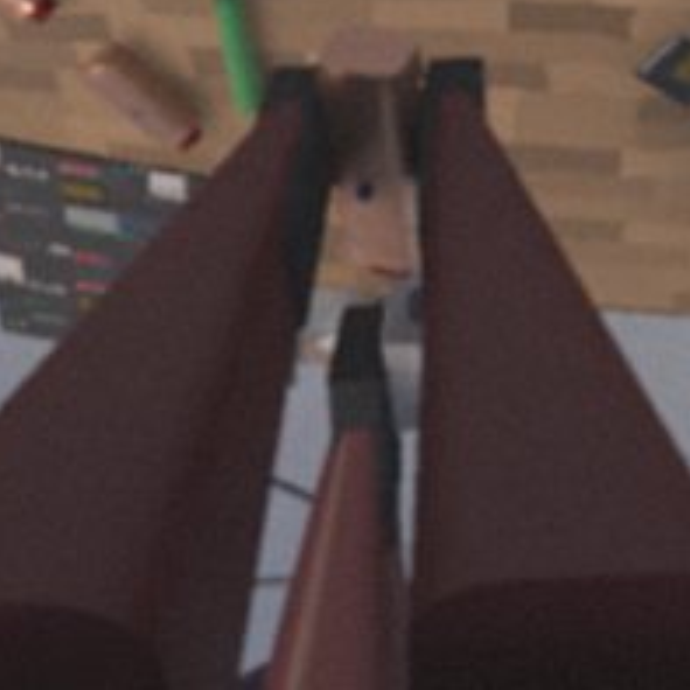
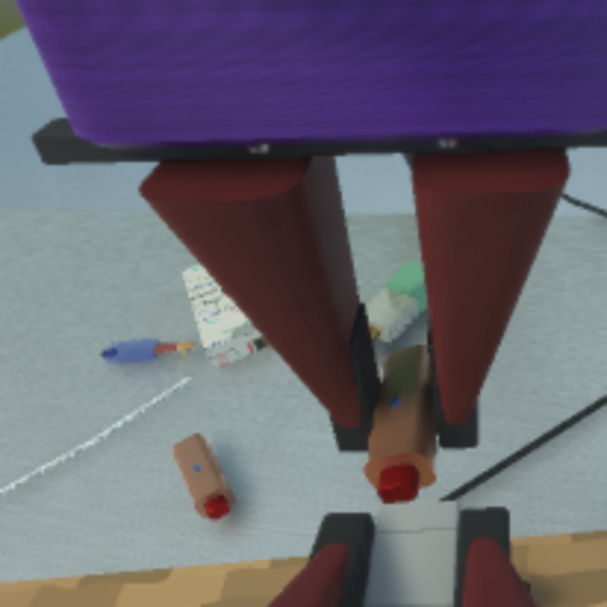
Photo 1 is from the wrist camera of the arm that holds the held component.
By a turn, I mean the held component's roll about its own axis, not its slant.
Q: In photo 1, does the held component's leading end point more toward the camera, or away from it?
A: away

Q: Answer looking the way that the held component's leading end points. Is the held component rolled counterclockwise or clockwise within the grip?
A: clockwise

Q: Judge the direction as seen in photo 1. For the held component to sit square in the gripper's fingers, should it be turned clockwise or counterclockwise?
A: counterclockwise

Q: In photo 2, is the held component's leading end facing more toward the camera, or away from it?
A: toward
